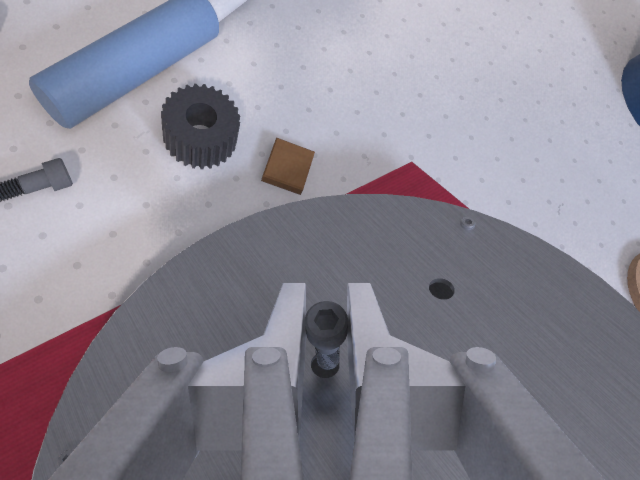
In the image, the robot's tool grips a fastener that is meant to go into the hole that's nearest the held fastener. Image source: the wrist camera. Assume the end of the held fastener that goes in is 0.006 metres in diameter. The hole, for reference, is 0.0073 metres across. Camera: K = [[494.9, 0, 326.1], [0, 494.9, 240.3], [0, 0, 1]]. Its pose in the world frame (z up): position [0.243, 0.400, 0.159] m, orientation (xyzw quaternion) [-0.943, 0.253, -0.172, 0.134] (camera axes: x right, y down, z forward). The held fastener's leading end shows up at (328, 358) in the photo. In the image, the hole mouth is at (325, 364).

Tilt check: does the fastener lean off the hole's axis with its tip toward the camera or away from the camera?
away
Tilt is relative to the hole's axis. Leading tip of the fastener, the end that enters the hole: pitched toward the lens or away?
Away
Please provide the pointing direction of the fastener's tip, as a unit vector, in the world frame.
[0.11, -0.33, -0.94]
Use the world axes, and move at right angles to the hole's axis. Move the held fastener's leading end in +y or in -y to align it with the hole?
-y
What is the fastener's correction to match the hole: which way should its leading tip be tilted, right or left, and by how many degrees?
Left, 2 degrees
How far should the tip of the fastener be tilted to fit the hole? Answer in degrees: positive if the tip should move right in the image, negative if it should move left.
-2°
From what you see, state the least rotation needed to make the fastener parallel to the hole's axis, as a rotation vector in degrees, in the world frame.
[-4, 6, -2]
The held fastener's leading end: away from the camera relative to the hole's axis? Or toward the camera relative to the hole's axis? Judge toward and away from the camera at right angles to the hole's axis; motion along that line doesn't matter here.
away
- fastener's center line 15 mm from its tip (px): (327, 335)
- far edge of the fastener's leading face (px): (328, 347)
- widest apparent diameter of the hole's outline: 29 px
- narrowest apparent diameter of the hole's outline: 27 px
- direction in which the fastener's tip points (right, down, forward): [0.02, 0.55, 0.84]
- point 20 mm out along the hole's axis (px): (327, 323)
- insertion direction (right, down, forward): [-0.03, 0.64, 0.76]
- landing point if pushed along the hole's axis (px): (327, 359)
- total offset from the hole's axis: 1.5 mm
